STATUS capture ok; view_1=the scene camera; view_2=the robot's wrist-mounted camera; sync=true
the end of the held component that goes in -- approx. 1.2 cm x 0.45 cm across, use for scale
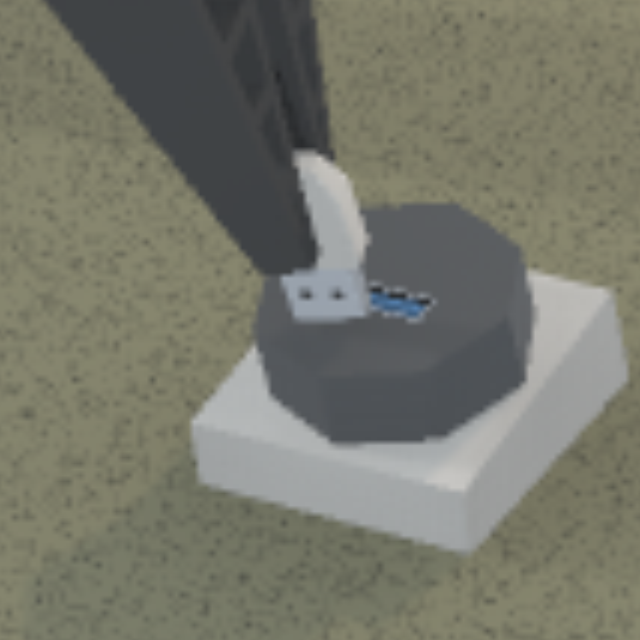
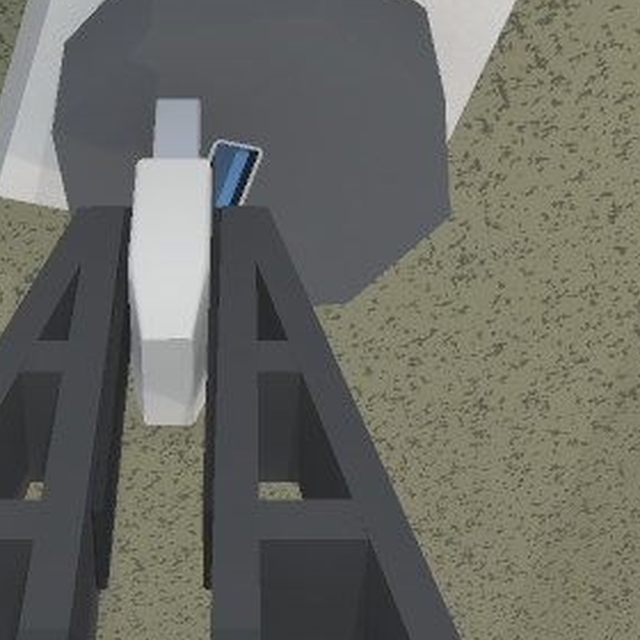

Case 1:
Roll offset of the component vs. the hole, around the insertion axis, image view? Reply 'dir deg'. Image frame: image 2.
ccw 16.6
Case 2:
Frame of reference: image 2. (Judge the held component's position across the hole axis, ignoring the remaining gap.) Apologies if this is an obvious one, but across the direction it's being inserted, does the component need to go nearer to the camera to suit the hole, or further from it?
further
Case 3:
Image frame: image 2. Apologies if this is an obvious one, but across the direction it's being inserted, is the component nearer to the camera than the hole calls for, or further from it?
nearer
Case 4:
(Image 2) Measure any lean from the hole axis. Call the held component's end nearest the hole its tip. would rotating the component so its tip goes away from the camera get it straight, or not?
no
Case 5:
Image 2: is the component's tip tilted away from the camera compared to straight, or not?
yes
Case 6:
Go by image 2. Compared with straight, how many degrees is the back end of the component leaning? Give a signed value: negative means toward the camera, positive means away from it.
-3.5°
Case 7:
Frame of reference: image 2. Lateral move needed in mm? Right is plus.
4.8 mm
